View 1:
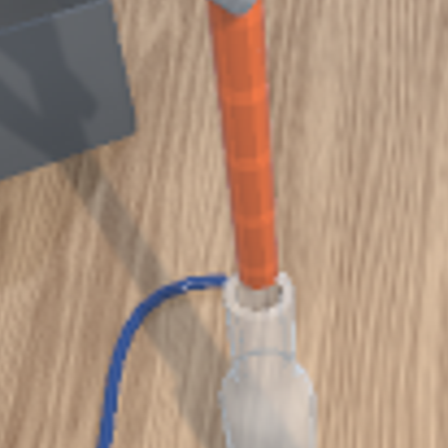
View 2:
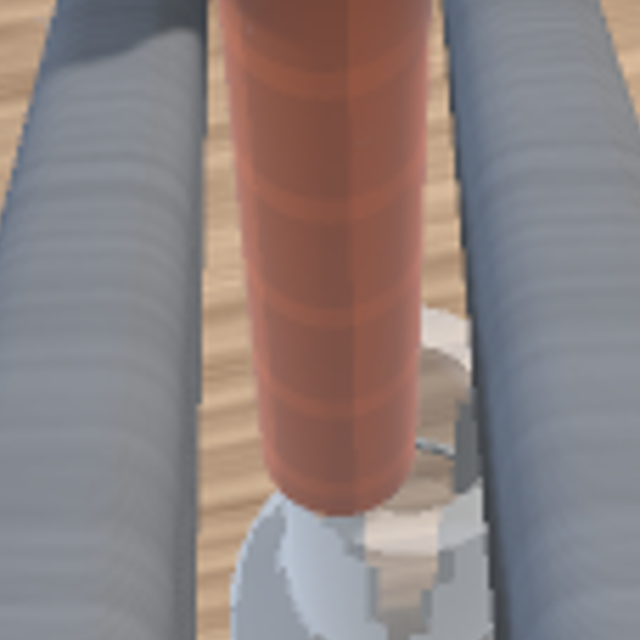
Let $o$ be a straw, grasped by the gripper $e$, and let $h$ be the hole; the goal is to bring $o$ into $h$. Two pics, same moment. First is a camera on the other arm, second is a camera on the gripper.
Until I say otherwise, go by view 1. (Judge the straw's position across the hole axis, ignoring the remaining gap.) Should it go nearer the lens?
Yes

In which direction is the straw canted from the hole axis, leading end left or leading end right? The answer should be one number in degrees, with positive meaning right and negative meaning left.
0
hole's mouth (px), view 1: (258, 292)
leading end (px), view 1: (258, 272)
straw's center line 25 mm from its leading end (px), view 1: (251, 197)
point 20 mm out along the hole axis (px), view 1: (253, 234)
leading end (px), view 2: (338, 440)
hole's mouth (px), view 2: (406, 427)
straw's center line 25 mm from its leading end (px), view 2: (334, 314)
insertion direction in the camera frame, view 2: [0.03, 0.48, 0.87]
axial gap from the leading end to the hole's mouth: 1.5 mm
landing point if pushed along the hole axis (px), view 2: (338, 447)
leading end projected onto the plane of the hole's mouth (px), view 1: (258, 276)
